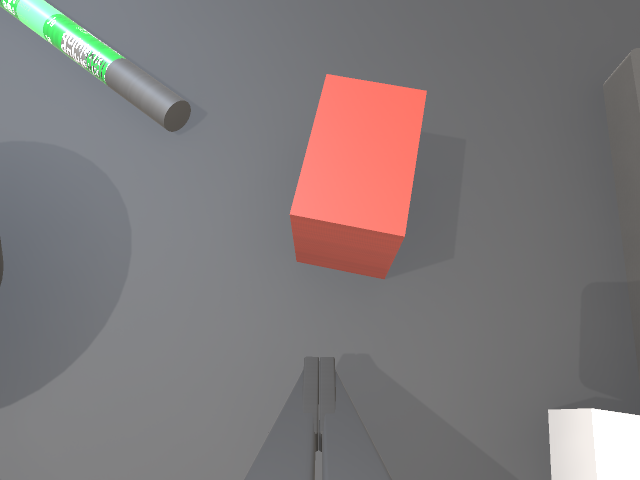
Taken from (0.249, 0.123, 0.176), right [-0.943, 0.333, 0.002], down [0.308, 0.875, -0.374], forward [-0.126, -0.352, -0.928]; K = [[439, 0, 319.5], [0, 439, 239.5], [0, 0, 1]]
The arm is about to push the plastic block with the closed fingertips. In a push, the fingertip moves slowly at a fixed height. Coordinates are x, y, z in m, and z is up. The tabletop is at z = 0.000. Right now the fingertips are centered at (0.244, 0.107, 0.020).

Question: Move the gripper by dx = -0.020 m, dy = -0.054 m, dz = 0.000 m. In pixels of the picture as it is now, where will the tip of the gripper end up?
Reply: (320, 212)

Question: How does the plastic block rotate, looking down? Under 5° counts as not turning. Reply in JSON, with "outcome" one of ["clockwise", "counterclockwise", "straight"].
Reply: {"outcome": "clockwise"}
